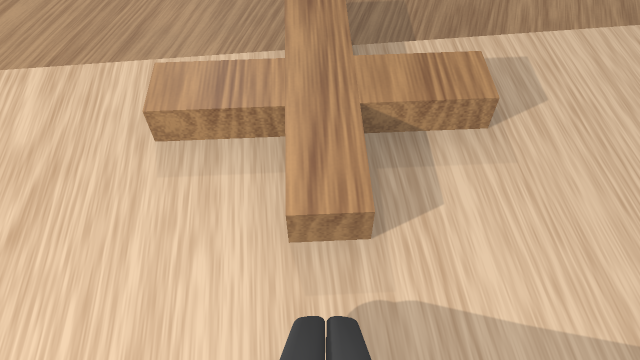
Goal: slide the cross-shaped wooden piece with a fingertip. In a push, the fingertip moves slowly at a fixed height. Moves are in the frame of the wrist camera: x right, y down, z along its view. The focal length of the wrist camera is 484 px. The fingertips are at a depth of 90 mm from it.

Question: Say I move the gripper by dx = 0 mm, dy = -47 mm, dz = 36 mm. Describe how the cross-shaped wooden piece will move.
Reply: It slides along with almost no turn.

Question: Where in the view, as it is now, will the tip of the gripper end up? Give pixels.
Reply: (322, 107)

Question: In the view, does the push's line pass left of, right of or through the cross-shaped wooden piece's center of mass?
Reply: Through it
